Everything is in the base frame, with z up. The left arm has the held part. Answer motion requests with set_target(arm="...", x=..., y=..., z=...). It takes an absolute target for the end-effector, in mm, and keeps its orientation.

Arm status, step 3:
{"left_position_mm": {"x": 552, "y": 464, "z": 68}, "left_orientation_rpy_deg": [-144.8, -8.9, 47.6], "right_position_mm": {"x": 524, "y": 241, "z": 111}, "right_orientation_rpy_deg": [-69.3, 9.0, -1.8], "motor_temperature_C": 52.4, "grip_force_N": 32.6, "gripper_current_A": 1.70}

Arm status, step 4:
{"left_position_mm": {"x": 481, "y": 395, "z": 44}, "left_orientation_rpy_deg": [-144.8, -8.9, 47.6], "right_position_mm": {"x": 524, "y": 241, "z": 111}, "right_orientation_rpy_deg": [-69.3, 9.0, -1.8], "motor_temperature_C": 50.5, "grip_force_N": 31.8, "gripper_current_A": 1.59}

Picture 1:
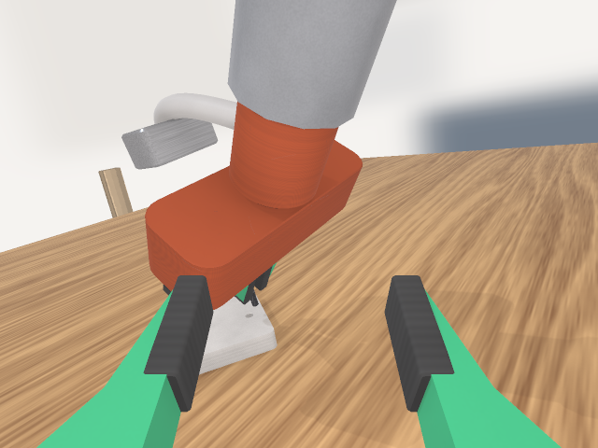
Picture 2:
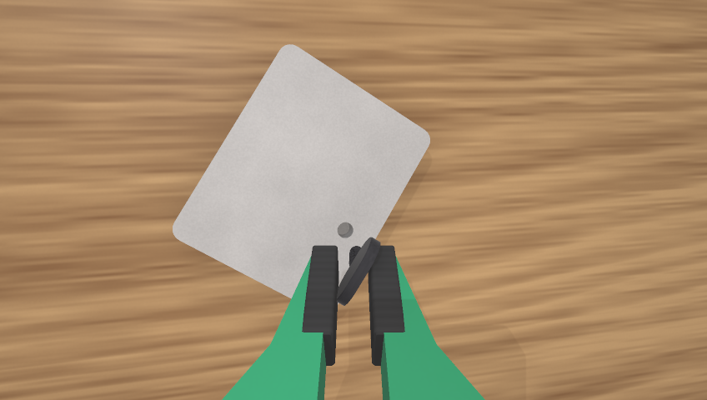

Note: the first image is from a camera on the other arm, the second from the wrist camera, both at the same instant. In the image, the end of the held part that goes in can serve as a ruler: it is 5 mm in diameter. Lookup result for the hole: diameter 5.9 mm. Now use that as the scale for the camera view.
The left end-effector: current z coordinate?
44 mm
